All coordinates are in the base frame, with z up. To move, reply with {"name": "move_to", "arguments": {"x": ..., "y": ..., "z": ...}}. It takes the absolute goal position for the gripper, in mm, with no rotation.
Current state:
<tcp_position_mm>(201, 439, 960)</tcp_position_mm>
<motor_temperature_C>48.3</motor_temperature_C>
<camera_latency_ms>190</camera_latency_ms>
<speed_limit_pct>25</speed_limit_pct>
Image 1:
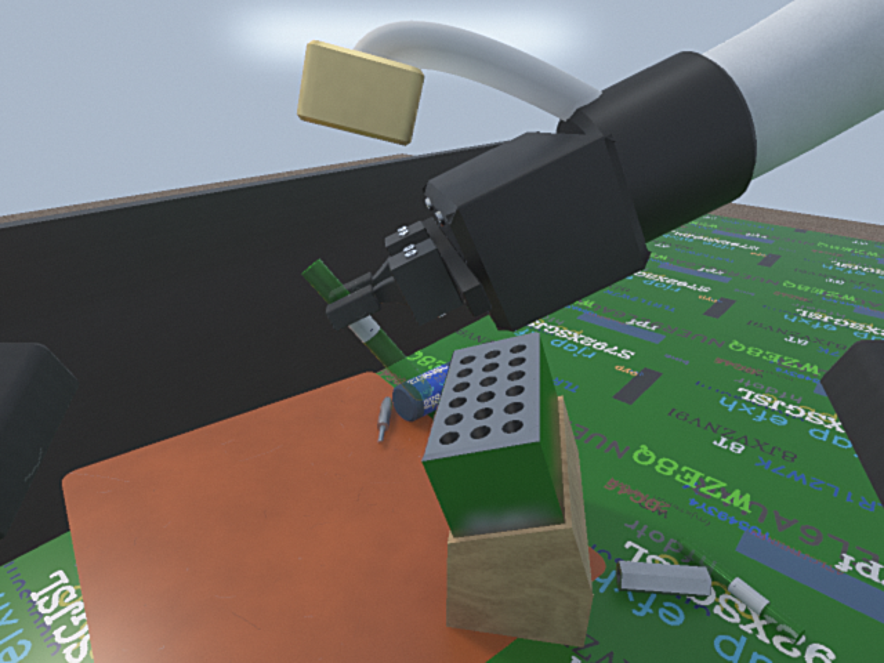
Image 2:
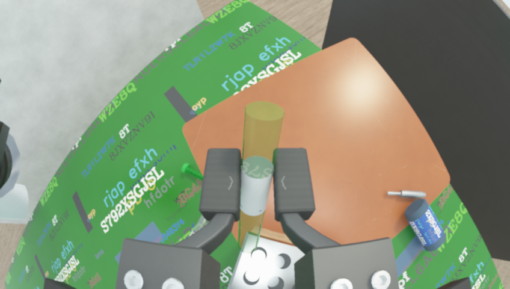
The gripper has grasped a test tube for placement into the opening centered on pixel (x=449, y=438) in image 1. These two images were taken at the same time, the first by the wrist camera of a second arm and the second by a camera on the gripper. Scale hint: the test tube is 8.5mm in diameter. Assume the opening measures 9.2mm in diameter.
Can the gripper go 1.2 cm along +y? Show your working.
Now at (201, 439, 960)
Move by (0, 12, 0)
x: 201 + 0 = 201
y: 439 + 12 = 451
z: 960 + 0 = 960
So: {"name": "move_to", "arguments": {"x": 201, "y": 451, "z": 960}}
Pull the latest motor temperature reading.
48.3 C
